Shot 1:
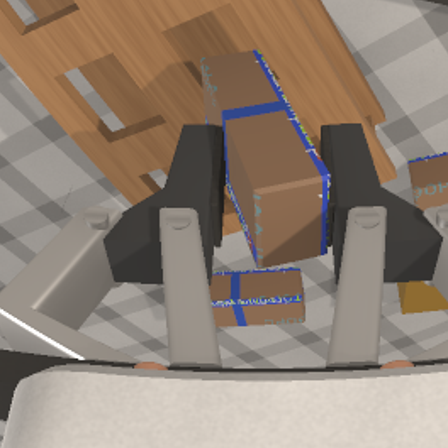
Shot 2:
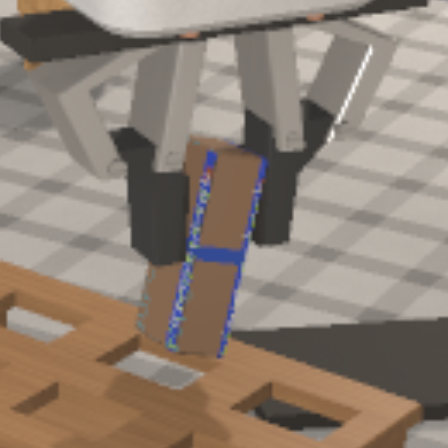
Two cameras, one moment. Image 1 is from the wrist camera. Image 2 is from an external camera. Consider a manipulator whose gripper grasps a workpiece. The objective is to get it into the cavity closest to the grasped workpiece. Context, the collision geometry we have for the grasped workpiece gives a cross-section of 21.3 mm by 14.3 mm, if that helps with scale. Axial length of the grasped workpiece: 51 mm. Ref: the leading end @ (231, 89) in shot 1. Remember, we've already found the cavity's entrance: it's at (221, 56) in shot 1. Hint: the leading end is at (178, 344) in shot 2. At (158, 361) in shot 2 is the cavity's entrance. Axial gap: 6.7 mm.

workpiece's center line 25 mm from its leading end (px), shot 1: (257, 147)
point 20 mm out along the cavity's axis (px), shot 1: (216, 108)
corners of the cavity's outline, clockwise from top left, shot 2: (94, 359), (139, 333), (223, 363), (179, 390)
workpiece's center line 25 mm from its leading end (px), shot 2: (199, 247)
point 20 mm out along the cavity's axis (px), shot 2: (161, 289)
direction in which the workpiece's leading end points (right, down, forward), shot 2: [-0.21, 0.97, 0.10]
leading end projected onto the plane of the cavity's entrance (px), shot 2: (177, 368)
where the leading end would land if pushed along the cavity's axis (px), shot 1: (232, 72)

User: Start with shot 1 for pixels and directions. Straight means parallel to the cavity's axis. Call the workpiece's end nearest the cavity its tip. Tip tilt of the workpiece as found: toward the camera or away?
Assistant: As found, the tip is tilted 9° away from the camera.

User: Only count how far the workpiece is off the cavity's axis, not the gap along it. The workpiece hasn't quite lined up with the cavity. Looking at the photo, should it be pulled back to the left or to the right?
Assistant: It should be pulled back to the left.

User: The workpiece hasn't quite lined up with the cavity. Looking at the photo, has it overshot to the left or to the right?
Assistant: It has overshot to the right.

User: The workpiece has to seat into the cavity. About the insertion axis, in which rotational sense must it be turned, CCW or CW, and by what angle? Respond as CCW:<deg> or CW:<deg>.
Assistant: CCW:27

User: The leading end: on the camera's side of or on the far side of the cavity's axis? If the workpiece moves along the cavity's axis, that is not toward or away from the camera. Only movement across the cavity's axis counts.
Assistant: far side

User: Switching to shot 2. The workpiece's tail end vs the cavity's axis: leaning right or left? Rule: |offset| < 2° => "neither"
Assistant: right

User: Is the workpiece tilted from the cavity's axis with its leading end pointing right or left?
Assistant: left
